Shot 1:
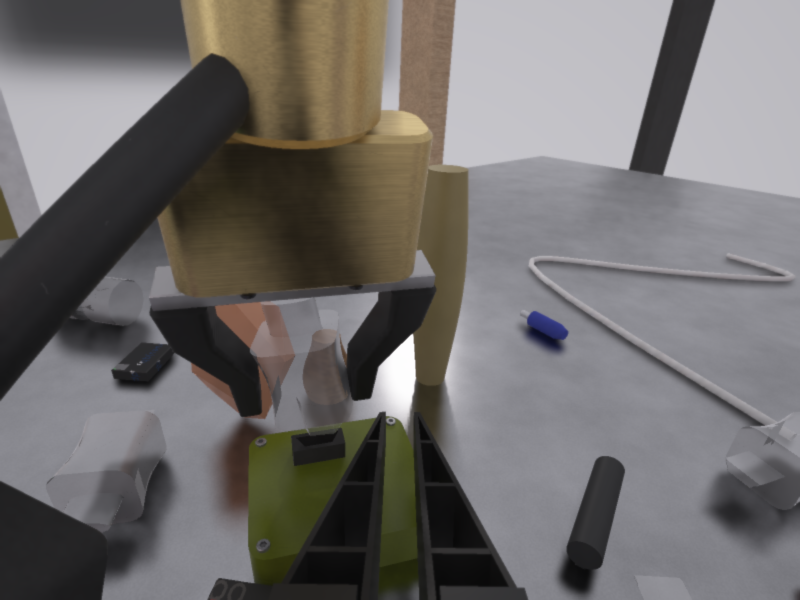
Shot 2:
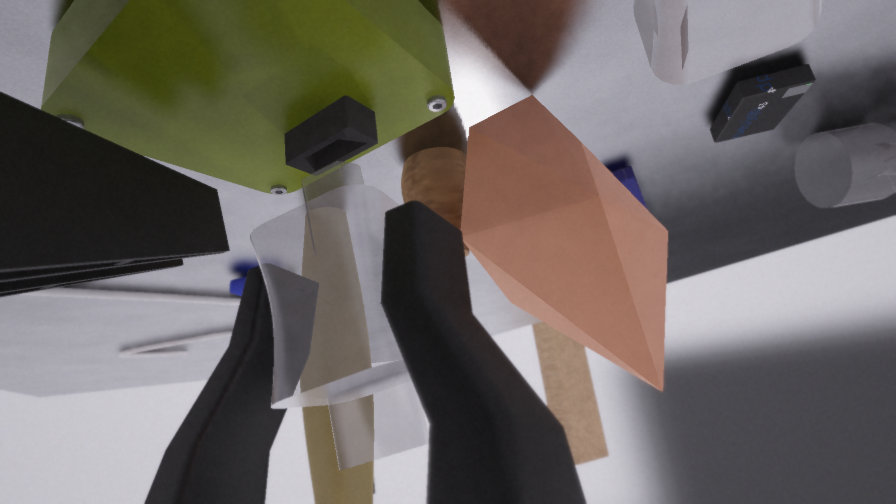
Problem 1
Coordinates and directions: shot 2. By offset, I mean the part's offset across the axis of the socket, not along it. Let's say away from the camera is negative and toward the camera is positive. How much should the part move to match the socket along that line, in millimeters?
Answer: +1.9 mm
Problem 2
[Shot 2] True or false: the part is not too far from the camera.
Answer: False
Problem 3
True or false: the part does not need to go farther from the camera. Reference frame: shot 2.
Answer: True
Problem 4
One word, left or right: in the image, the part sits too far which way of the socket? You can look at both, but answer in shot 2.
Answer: left
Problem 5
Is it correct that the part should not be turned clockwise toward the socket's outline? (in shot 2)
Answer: Yes
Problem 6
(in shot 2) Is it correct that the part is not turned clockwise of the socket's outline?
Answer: No
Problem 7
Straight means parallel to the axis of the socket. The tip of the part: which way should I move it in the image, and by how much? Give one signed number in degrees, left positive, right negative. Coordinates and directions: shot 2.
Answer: -7°
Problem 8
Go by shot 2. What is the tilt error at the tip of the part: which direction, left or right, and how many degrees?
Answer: Left, 7°
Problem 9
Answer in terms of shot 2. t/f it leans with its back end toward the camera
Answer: true
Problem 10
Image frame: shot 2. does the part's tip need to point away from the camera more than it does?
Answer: no
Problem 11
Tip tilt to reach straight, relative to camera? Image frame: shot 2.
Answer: 7° toward the camera.
